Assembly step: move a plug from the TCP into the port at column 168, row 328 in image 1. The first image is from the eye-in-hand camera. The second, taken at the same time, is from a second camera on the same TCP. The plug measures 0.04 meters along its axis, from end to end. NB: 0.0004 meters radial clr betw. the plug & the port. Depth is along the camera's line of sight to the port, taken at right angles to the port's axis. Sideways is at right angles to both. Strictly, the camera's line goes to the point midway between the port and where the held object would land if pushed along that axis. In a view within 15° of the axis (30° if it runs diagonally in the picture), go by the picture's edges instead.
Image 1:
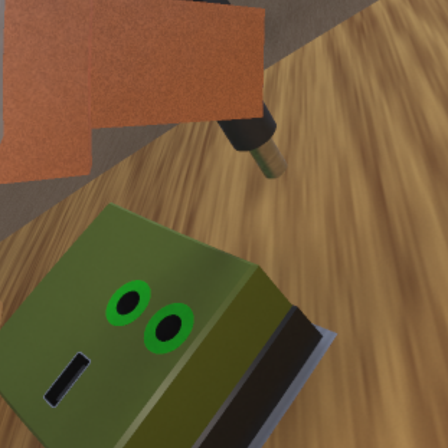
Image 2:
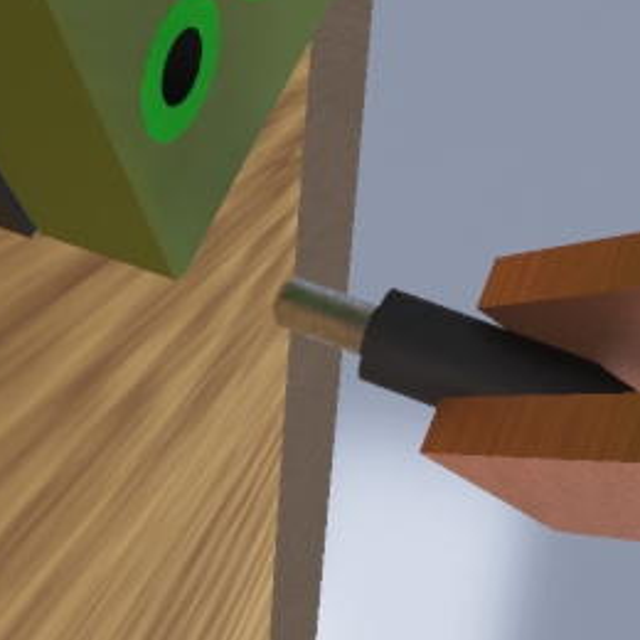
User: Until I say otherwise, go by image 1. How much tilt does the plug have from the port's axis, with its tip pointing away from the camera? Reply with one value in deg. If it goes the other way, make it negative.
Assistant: -0.2

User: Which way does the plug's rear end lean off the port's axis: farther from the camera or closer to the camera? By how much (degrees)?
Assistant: farther, 0.2 degrees

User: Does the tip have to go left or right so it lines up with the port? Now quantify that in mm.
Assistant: left, 37.6 mm

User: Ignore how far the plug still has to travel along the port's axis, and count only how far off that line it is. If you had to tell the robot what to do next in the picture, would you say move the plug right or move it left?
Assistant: I'd say move it left.

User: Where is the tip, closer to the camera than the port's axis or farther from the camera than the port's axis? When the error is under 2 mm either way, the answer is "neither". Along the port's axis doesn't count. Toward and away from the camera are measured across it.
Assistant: farther
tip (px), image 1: [277, 172]
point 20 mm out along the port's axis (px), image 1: [104, 265]
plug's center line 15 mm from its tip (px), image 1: [245, 119]
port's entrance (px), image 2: [181, 66]
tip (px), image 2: [280, 298]
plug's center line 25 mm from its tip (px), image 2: [504, 381]
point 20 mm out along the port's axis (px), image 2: [437, 140]
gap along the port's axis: 1.9 mm
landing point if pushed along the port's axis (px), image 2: [264, 293]
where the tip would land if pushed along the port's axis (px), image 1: [281, 178]
